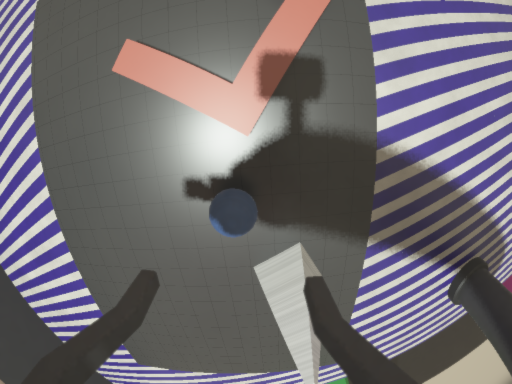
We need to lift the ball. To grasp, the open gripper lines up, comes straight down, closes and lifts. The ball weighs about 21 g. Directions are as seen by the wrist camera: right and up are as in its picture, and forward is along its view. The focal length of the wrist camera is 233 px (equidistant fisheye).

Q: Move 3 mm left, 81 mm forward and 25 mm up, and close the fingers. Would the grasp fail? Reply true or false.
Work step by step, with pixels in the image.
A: Open fingertips: (192, 215) and (282, 217)
Their height above the table: 25 mm
Way in: clear.
The fingers overlap it by 16 mm from their tips.
Width at the pads: 38 mm
Once gripped, the pads press on it about 10° from head-on.
Weight: about 21 g
Center of mass: (233, 212), 1 mm horizontally from the middle of where it's gripped
The pads can hold that.
Answer: false

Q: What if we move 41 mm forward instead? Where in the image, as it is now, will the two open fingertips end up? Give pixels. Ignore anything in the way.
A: (181, 258) and (292, 261)

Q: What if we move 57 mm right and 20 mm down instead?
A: (270, 318) and (395, 305)

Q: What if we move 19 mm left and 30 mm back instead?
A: (94, 295) and (268, 316)

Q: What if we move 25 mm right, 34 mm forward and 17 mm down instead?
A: (217, 287) and (329, 286)

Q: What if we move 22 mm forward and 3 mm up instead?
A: (172, 262) and (297, 266)

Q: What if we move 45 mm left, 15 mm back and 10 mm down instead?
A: (78, 293) and (208, 316)

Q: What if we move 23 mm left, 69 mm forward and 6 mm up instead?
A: (165, 240) and (257, 244)

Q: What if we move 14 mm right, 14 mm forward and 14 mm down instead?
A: (193, 295) and (322, 295)
